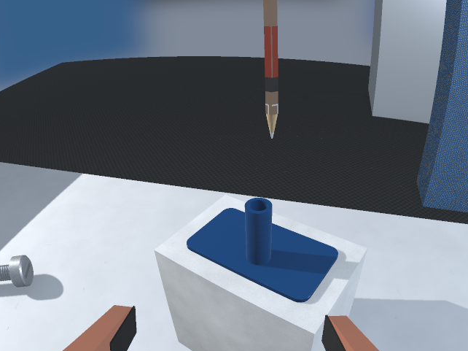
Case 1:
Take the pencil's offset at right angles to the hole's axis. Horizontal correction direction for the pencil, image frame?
left
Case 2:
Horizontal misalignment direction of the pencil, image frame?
right
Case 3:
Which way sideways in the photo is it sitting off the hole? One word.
right
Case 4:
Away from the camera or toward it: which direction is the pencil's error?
Away from the camera.
